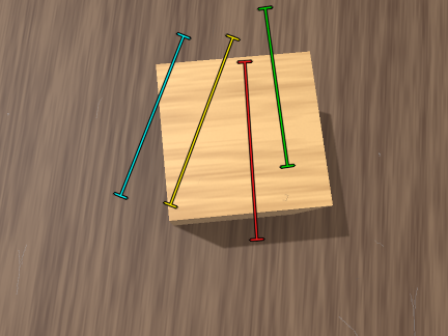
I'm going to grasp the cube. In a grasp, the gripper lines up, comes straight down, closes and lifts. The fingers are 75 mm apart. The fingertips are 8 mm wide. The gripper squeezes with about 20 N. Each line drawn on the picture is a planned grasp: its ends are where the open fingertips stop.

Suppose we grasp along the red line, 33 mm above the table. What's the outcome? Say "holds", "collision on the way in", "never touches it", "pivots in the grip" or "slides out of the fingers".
holds
